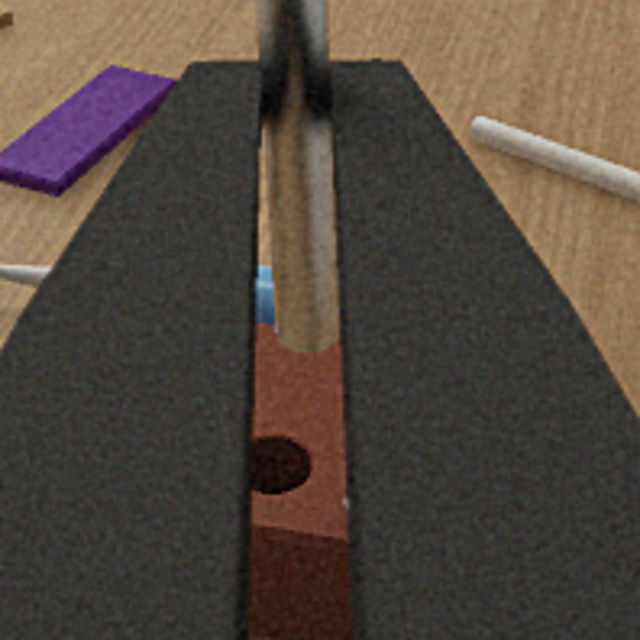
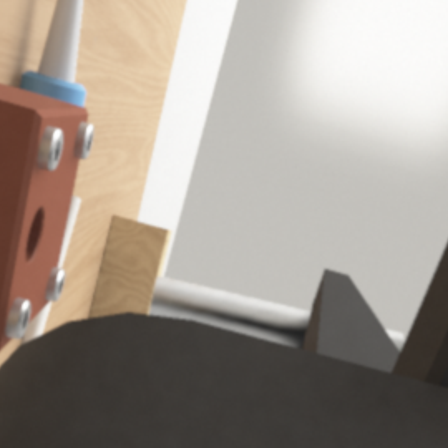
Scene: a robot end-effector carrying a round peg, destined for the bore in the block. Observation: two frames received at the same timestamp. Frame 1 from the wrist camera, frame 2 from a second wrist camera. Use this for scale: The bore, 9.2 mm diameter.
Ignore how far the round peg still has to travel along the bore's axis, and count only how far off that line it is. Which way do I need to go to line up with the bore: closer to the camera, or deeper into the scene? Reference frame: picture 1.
Deeper into the scene.

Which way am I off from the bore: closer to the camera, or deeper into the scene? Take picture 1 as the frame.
Closer to the camera.

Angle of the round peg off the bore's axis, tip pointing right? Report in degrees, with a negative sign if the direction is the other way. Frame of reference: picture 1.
1

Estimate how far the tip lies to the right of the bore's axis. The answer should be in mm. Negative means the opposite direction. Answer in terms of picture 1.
4

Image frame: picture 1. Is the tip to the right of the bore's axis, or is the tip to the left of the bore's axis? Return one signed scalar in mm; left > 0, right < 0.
-4
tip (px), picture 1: [307, 332]
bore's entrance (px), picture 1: [273, 463]
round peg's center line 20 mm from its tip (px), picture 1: [299, 174]
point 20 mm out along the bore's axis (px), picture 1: [267, 327]
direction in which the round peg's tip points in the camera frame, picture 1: [0.05, 0.87, 0.50]
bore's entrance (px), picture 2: [35, 235]
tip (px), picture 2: [153, 295]
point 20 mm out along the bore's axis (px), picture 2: [156, 267]
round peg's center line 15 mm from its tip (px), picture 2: [241, 316]
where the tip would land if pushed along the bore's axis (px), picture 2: [28, 263]
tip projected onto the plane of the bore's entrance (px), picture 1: [310, 474]

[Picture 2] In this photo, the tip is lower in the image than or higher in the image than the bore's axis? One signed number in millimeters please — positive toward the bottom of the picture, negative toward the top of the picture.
5

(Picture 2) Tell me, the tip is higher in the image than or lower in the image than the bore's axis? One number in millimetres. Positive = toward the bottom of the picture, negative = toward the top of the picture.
5
